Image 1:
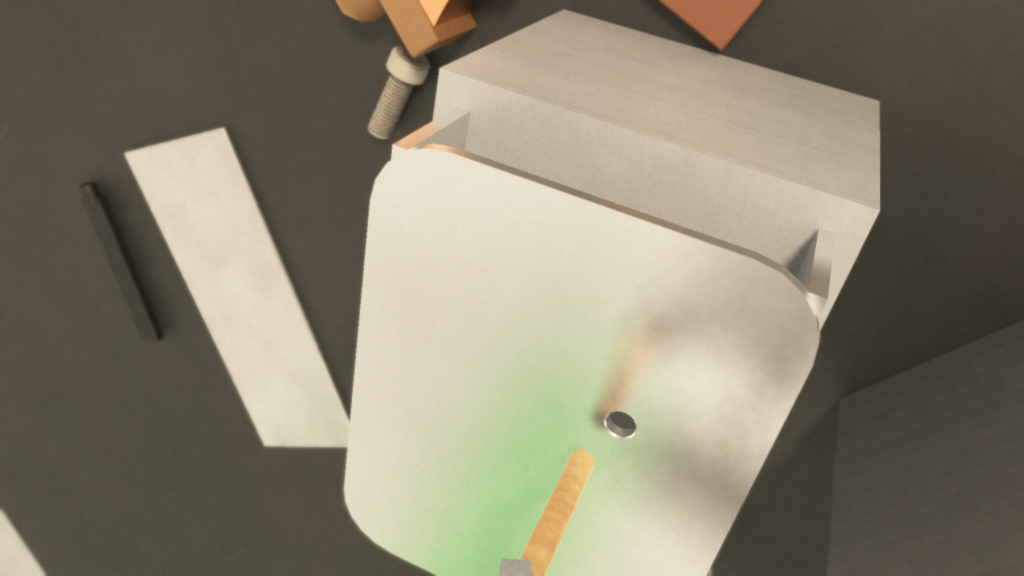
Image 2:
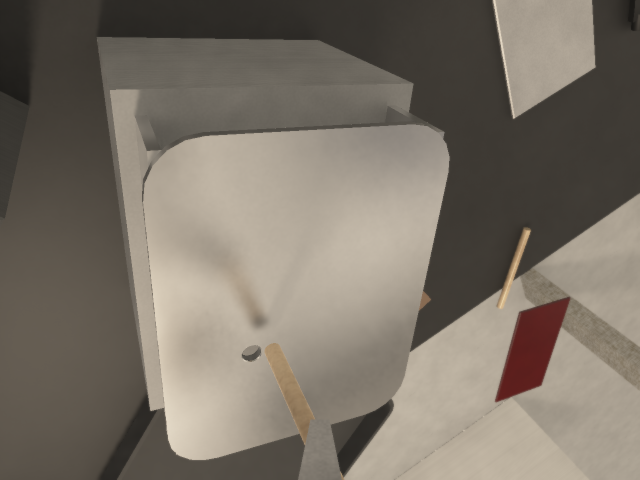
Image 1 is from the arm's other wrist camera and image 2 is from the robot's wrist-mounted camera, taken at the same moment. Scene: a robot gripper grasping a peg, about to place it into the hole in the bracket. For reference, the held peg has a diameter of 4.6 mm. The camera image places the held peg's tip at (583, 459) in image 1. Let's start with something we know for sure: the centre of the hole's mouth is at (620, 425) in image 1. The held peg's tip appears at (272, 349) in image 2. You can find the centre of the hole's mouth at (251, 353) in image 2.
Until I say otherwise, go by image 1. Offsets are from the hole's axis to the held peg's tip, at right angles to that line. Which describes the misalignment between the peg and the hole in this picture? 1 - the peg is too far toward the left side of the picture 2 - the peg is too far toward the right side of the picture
1

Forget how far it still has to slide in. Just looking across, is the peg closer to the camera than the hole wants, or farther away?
farther away

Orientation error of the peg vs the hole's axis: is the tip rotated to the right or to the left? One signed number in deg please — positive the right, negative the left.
-1

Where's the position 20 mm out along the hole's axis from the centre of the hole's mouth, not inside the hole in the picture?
(587, 497)

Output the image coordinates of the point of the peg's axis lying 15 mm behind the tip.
(556, 516)

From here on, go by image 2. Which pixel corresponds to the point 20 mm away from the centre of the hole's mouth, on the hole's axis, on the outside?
(273, 405)

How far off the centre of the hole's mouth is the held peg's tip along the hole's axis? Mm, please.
6.2 mm

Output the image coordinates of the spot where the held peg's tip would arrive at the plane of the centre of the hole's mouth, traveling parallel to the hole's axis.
(265, 335)

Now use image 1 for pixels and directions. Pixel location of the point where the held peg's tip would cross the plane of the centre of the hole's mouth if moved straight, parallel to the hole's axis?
(593, 438)

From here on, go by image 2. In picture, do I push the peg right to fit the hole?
No

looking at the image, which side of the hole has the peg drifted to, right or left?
right
